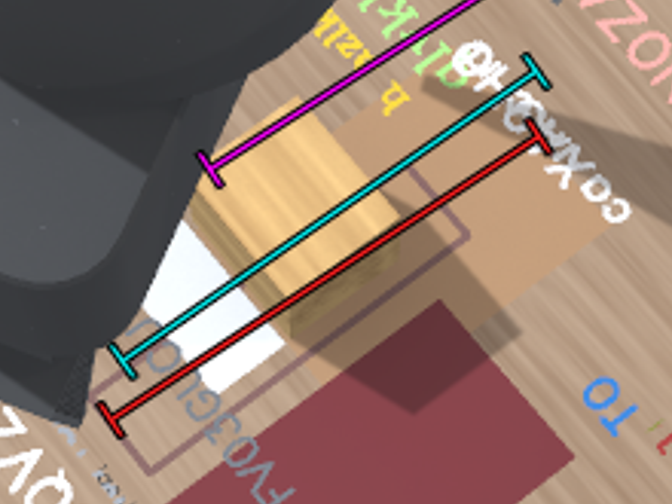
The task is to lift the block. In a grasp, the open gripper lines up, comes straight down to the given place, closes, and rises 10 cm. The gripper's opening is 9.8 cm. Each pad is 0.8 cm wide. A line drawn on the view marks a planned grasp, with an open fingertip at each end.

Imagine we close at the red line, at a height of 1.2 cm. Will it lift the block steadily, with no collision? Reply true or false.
true
